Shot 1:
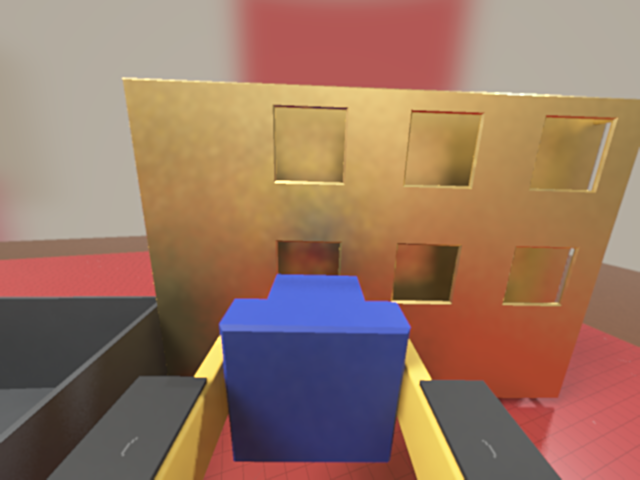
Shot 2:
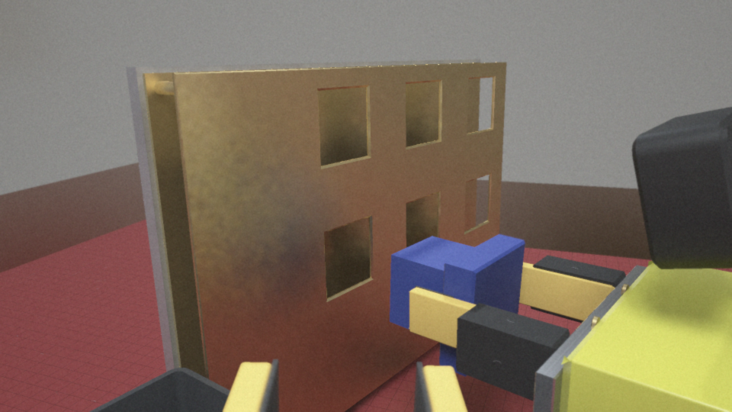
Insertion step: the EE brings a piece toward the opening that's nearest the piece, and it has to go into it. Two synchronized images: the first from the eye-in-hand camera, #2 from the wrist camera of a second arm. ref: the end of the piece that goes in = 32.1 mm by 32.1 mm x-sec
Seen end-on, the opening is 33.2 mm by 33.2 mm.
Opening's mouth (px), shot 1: (308, 272)
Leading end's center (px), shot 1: (316, 310)
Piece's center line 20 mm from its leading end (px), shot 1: (315, 342)
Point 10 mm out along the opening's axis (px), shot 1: (307, 279)
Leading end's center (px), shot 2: (411, 277)
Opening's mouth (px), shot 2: (350, 257)
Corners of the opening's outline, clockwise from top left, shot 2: (325, 233), (371, 217), (372, 278), (328, 299)
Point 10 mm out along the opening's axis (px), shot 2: (365, 261)
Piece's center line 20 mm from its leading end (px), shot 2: (448, 289)
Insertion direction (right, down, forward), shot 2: [-0.77, -0.15, 0.63]
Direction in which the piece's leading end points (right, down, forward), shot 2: [-0.77, -0.19, 0.61]
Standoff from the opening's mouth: 3.35 cm
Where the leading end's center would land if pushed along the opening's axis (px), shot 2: (356, 262)
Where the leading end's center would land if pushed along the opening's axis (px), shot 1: (316, 279)
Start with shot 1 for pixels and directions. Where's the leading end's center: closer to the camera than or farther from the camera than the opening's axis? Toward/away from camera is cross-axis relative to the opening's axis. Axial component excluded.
Farther
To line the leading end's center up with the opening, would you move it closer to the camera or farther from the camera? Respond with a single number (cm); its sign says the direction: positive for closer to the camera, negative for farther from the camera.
+0.38
